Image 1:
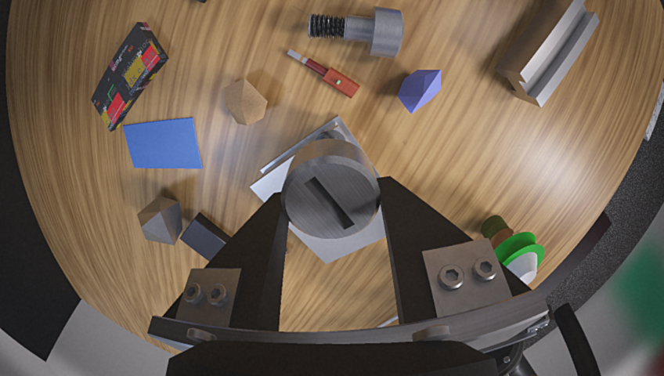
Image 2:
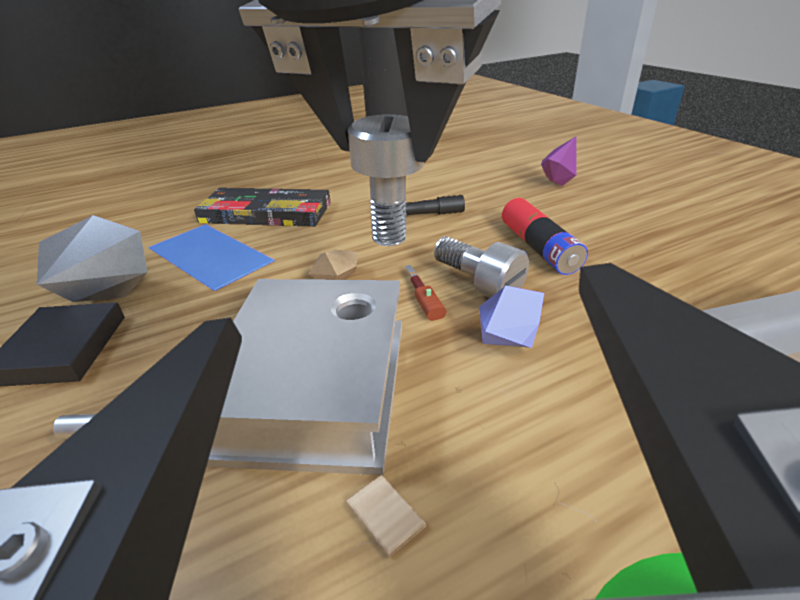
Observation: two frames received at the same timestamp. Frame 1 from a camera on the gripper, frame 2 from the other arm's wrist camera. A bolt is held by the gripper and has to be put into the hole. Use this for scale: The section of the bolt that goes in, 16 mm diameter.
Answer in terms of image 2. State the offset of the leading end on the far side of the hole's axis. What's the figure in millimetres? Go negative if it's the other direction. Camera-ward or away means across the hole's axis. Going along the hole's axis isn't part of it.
18.4

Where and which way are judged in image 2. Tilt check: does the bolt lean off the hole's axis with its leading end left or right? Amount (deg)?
left, 2°

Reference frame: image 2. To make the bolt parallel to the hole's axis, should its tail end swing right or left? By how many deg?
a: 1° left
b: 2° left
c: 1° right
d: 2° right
b

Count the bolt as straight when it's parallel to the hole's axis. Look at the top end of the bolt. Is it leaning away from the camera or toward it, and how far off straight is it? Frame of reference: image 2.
Toward the camera, 2 degrees

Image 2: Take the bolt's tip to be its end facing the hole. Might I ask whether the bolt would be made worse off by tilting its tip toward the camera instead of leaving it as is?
No

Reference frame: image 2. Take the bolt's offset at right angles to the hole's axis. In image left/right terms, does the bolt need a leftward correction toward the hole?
Yes
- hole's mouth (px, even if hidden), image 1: [331, 171]
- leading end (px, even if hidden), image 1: [330, 144]
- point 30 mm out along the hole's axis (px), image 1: [329, 198]
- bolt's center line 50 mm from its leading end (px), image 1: [330, 203]
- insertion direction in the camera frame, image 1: [0.04, -0.51, 0.86]
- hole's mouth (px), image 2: [353, 306]
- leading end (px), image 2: [389, 238]
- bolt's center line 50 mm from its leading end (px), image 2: [386, 127]
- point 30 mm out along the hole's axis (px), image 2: [346, 248]
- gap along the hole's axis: 23.1 mm
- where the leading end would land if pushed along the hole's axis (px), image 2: [391, 280]
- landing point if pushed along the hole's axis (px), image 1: [332, 130]
